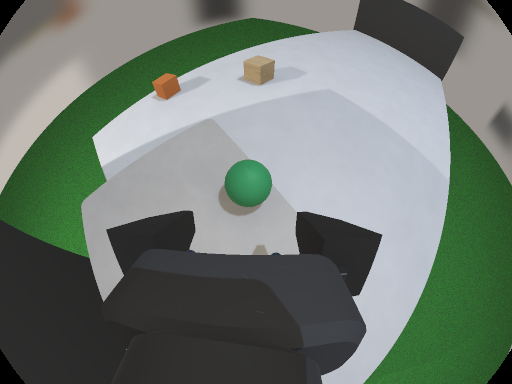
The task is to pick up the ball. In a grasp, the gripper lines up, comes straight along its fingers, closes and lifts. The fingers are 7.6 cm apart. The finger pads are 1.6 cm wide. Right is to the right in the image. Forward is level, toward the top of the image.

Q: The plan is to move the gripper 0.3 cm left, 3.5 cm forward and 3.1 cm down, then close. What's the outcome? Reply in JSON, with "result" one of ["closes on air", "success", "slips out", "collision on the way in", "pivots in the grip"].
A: {"result": "closes on air"}

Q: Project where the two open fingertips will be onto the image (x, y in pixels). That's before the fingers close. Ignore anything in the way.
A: [205, 197] and [283, 198]

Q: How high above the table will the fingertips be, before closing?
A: 4.2 cm
